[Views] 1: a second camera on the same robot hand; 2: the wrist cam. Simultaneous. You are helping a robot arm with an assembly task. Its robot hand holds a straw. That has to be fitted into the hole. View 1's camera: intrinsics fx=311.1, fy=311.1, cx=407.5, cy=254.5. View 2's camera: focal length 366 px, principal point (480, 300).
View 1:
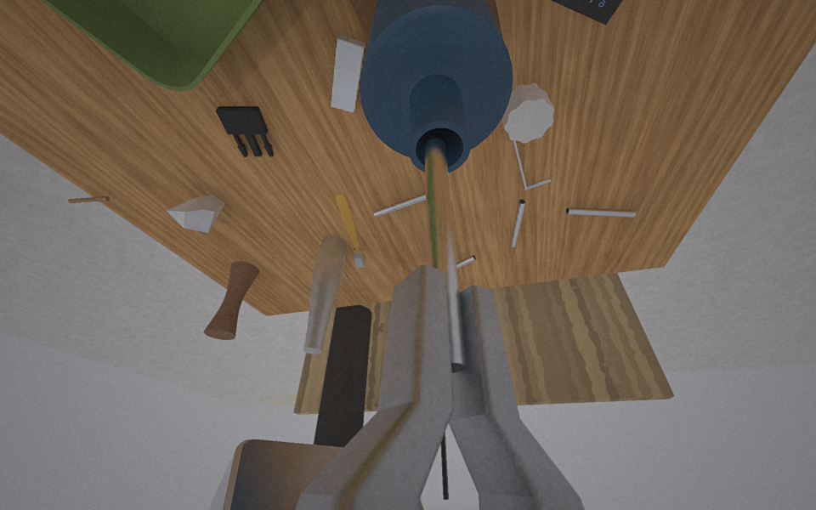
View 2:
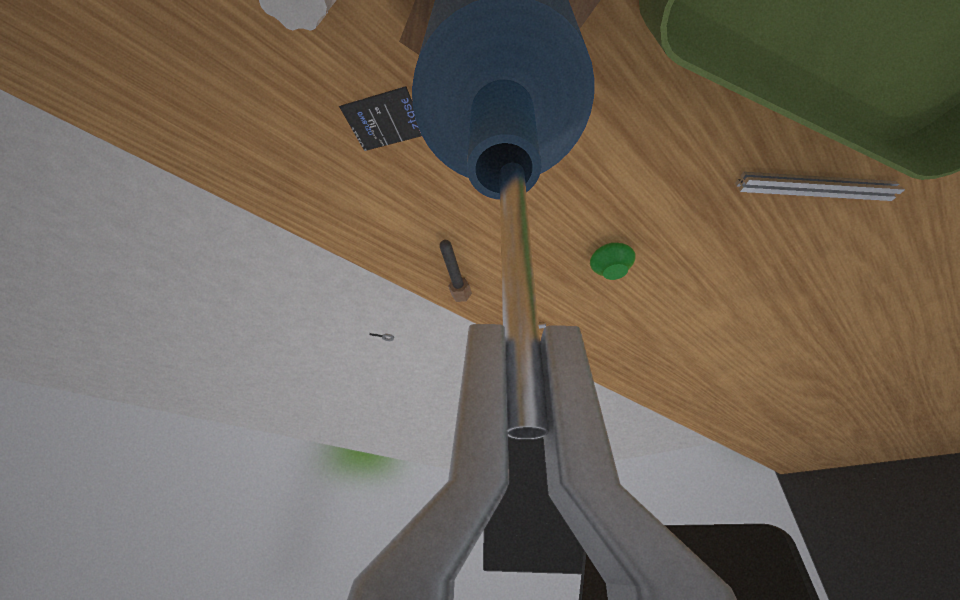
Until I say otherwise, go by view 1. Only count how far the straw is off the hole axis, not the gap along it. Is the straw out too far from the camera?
No
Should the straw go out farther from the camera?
Yes
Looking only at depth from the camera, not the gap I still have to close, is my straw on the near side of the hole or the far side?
It's on the near side.
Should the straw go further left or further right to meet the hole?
right
